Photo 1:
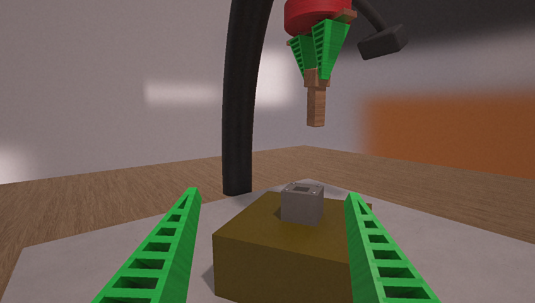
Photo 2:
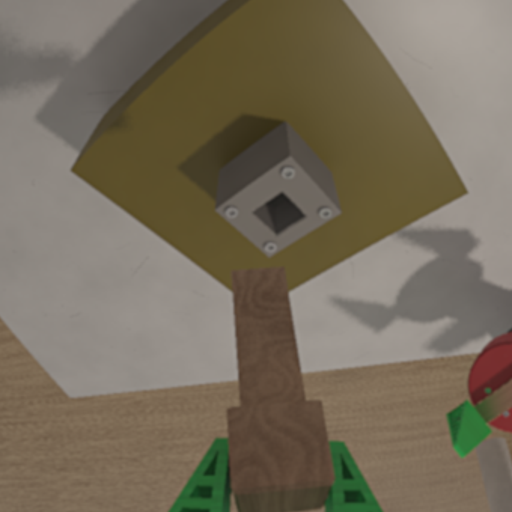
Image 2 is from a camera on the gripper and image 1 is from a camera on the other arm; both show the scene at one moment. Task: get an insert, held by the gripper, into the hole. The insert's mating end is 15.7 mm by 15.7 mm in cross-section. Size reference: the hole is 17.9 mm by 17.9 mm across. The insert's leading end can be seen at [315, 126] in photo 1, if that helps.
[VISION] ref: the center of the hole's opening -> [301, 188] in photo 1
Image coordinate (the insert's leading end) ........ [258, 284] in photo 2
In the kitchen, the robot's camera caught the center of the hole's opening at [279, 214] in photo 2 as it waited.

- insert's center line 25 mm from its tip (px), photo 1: [316, 105]
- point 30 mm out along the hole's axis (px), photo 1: [301, 164]
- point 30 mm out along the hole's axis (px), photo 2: [282, 256]
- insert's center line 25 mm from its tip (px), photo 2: [265, 350]
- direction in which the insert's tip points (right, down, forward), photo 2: [-0.10, -0.83, 0.54]
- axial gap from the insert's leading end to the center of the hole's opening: 74 mm
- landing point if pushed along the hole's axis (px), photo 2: [256, 164]
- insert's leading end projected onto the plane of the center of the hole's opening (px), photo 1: [314, 183]

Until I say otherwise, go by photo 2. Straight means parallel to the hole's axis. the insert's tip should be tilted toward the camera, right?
no

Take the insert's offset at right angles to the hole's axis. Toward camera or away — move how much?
28 mm away from the camera.

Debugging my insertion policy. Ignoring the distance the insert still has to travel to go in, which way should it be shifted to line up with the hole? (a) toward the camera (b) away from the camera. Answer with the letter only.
b

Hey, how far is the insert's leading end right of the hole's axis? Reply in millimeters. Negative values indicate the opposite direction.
-9

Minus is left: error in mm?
-9 mm
